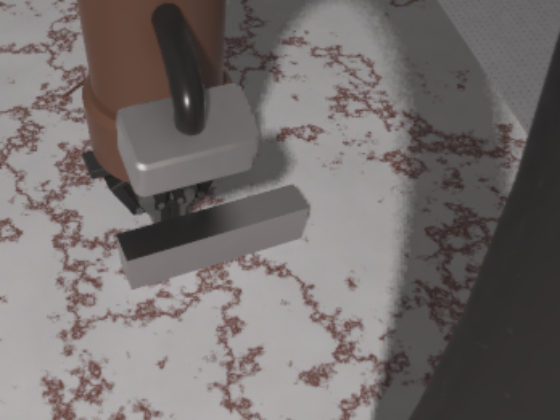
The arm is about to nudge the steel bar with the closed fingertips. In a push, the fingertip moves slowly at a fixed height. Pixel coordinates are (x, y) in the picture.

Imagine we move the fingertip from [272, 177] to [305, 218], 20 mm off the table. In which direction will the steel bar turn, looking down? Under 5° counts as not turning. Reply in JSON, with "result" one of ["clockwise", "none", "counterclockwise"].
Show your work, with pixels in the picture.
In the picture, it goes mostly down.
The center of mass is at [213, 236]. Projected to the push's height, it's at [213, 230].
The push's line passes right of the center of mass.
Pushing down, right of the center of mass, turns it clockwise.
Answer: {"result": "clockwise"}
